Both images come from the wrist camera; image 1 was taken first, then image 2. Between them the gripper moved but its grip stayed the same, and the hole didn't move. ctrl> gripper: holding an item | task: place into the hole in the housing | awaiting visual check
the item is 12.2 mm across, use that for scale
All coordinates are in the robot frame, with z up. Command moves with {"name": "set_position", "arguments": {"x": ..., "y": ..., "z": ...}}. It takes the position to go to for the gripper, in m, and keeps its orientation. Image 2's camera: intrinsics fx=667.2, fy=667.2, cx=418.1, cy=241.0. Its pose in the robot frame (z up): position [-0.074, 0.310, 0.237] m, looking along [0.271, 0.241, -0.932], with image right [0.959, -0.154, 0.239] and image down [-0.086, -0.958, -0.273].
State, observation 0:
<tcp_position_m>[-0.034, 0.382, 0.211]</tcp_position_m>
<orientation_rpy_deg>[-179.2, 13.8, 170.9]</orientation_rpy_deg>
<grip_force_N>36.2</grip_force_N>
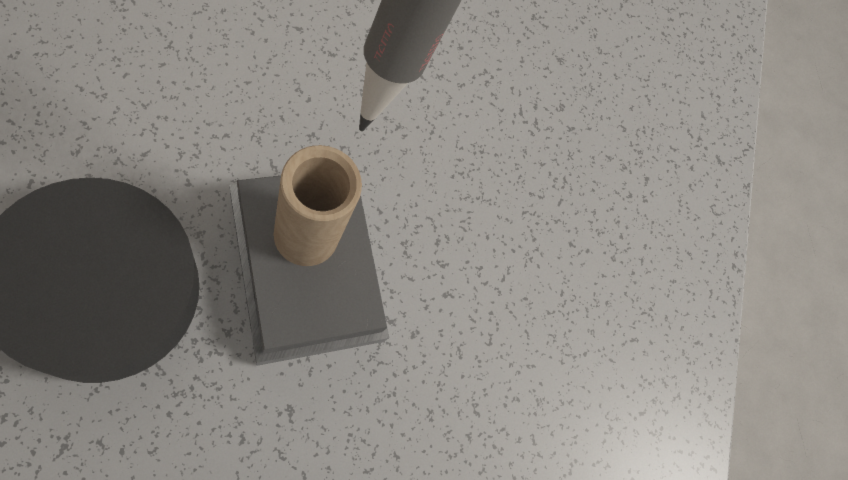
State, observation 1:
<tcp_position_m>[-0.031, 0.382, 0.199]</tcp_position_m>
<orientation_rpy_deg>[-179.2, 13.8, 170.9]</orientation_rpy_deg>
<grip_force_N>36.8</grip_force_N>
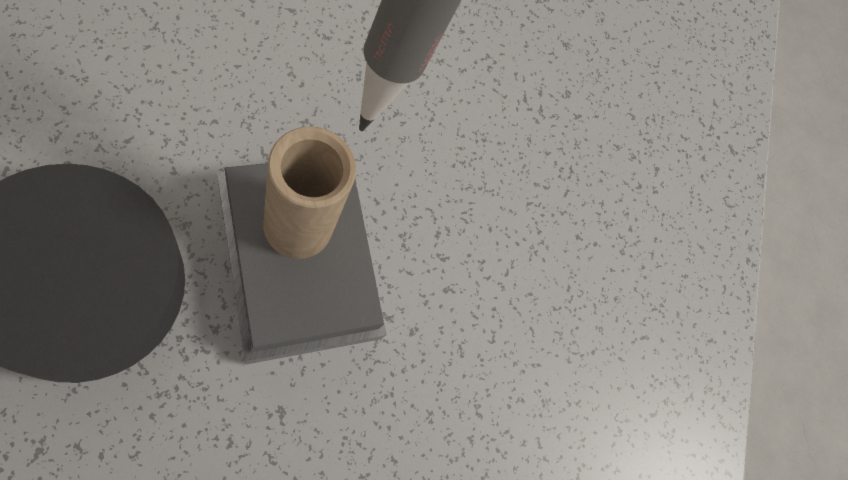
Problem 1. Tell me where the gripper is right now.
[-0.031, 0.382, 0.199]
